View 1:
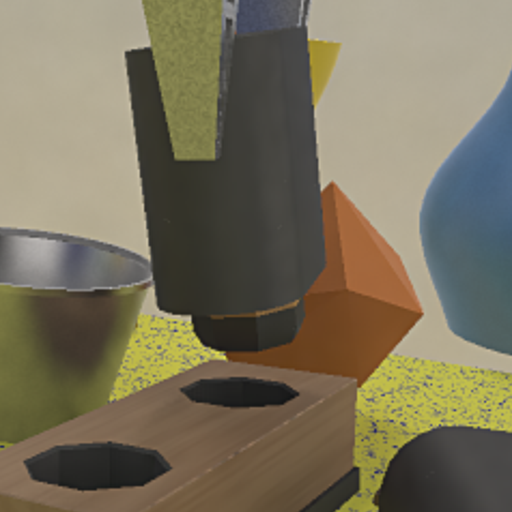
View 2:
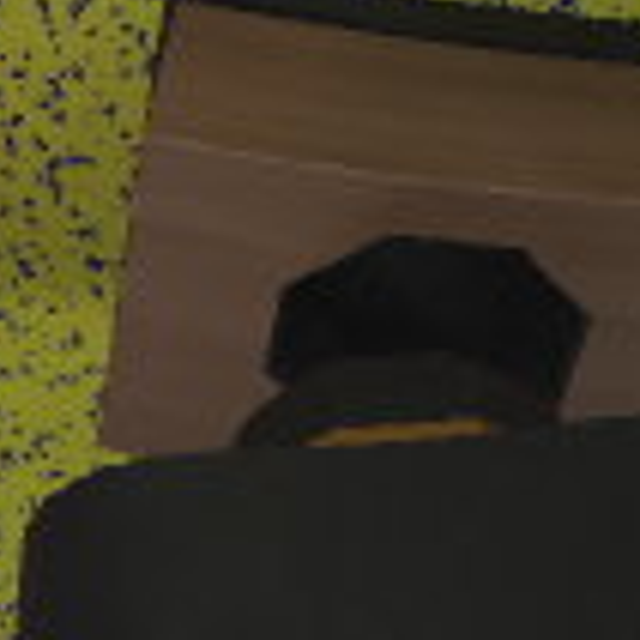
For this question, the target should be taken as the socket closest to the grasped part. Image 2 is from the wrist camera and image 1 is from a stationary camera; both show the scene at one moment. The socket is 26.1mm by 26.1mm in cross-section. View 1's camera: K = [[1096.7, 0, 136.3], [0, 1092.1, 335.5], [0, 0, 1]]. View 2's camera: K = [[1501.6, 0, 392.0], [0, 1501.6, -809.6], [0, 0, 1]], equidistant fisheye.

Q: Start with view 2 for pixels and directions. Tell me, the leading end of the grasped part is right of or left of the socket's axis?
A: left
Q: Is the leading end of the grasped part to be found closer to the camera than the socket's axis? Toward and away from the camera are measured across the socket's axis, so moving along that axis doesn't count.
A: yes
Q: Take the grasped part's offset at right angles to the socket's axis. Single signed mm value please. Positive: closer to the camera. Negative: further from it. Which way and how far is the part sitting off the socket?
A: 2
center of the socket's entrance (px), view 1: (239, 391)
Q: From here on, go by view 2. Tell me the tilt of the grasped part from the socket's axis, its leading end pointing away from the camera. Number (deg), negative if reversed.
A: -6
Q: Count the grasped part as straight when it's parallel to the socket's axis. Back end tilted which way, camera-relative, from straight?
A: Away from the camera.
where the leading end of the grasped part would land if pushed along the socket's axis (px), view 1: (249, 389)
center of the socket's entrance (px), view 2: (426, 349)
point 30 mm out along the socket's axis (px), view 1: (242, 271)
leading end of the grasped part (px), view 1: (250, 338)
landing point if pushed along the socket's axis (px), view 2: (391, 337)
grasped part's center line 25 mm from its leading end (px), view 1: (240, 239)
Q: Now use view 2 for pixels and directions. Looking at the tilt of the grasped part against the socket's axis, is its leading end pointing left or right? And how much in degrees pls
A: 5 degrees left
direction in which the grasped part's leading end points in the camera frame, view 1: [0.13, 0.96, 0.27]
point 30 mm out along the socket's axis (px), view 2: (436, 591)
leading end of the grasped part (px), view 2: (392, 433)
